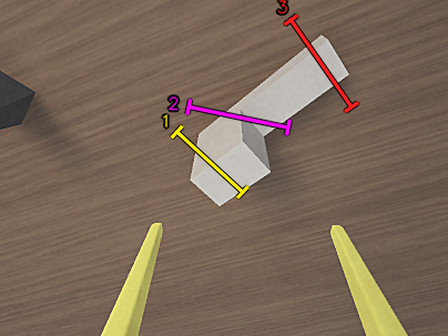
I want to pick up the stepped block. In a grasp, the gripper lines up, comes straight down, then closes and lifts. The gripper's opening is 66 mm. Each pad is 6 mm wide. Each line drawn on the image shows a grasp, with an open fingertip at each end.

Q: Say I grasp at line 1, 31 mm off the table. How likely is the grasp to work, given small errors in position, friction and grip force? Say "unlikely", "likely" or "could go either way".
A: likely
